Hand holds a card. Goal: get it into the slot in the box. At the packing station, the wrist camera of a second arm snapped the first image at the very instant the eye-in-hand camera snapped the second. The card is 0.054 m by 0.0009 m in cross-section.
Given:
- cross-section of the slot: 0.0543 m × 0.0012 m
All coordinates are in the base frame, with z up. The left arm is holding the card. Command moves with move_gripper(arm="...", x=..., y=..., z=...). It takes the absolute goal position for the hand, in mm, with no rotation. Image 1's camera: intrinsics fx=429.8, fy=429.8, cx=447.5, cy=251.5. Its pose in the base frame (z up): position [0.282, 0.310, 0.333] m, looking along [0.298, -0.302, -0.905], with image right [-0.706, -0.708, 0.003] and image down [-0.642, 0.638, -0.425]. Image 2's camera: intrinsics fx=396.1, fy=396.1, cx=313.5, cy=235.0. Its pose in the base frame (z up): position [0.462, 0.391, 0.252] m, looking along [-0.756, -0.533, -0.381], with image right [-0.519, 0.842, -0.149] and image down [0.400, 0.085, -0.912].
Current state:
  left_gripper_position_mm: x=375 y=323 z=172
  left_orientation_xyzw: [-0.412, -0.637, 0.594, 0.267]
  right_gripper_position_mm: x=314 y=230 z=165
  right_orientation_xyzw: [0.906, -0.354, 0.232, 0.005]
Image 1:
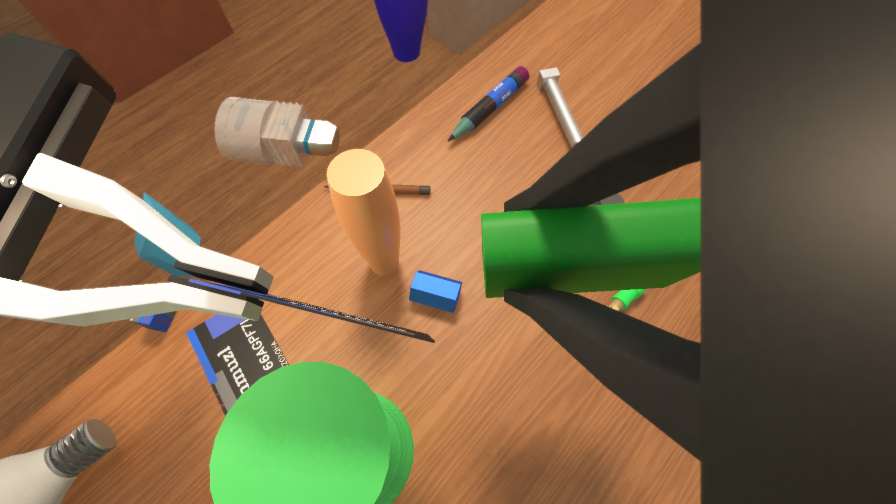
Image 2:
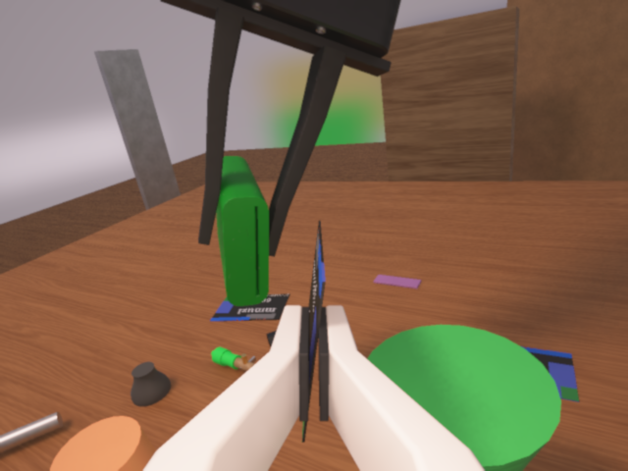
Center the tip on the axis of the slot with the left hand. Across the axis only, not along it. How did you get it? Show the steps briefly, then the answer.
Now at x=375 y=323 z=172
Move by x=18 y=-16 z=5
x: 375 + 18 = 393
y: 323 - 16 = 307
z: 172 + 5 = 177
So: move_gripper(arm="left", x=393, y=307, z=177)
